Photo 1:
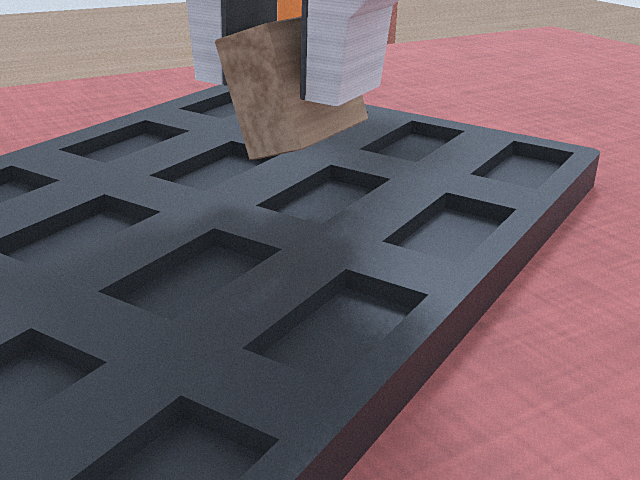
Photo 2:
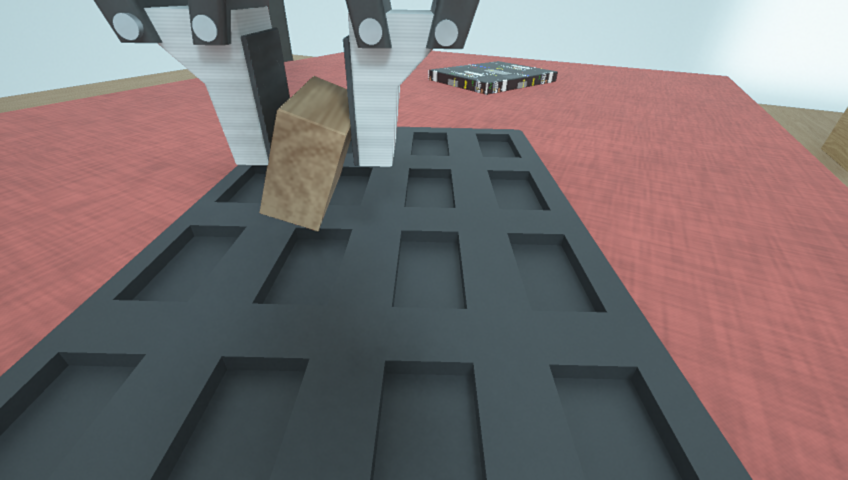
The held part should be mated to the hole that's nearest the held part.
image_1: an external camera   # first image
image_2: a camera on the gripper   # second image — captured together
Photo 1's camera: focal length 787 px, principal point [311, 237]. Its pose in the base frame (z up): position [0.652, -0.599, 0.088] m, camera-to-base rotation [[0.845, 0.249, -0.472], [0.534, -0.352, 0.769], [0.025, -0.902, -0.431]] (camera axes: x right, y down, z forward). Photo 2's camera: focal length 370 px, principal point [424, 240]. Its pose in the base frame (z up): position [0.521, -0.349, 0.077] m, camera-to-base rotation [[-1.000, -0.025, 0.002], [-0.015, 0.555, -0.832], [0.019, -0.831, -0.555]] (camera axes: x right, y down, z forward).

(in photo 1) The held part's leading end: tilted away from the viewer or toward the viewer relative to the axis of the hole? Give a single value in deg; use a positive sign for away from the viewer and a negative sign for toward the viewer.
-12
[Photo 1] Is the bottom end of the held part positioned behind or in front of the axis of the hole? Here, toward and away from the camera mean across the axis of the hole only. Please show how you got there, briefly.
Photo 1: leading end at [312, 139], hole at [326, 191]
Photo 2: leading end at [304, 192], hole at [309, 261]
Let g be the gap along the axis, d the offset away from photo 1's camera, and s the offset to the right in photo 1
s ≈ -4.0 mm
In photo 1 it looks 12.5 mm out along the axis: 0.93 g + 0.38 d = 12.5
In photo 2 it looks 19.7 mm out along the axis: 0.81 g - 0.57 d - 0.1 s = 19.7
Solving: g = 17.3 mm, d = -9.3 mm
=> In front
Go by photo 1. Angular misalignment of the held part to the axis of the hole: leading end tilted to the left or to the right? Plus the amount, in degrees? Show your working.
Leading end at [312, 139]
20 mm back along its center line: [289, 57]
If it were straight, that would be at [314, 55]
The difference has a component of 25.5 px to the left
At about 4.3 px/mm, that's 25.5 / 4.3 = 5.9 mm
Its top leans asin(5.9 / 20) = 17° that way, so its leading end points to the right
=> Right, 17°
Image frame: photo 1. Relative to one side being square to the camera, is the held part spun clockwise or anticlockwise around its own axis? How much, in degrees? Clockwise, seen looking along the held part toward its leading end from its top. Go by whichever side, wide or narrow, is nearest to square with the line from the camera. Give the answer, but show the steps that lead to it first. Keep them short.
Across its leading end, its midline runs from [287, 144] to [337, 133]
Square to the camera, that would run from [282, 147] to [341, 130]
So it's rolled about 33° clockwise
=> Clockwise, 33°
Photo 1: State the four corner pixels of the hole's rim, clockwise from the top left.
[255, 205], [330, 164], [390, 178], [320, 224]
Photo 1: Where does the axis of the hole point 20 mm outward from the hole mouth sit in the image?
[329, 117]
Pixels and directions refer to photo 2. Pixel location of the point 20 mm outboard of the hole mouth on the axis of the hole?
[297, 200]
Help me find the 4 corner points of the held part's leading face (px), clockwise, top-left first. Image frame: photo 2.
[294, 161], [339, 177], [317, 232], [259, 214]
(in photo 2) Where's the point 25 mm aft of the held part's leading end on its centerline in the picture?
[325, 112]
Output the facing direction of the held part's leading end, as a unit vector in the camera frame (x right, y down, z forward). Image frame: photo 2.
[-0.38, 0.75, 0.54]
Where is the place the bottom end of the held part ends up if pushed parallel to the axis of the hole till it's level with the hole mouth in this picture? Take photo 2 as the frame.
[313, 242]
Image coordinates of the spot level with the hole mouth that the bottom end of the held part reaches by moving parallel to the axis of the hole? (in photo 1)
[310, 205]
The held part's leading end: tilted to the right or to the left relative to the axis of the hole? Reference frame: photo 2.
Left
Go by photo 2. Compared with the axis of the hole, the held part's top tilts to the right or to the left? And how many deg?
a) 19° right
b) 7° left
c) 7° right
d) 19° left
a
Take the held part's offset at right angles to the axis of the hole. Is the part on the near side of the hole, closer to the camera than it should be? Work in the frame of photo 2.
No
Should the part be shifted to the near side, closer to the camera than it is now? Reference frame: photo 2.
Yes
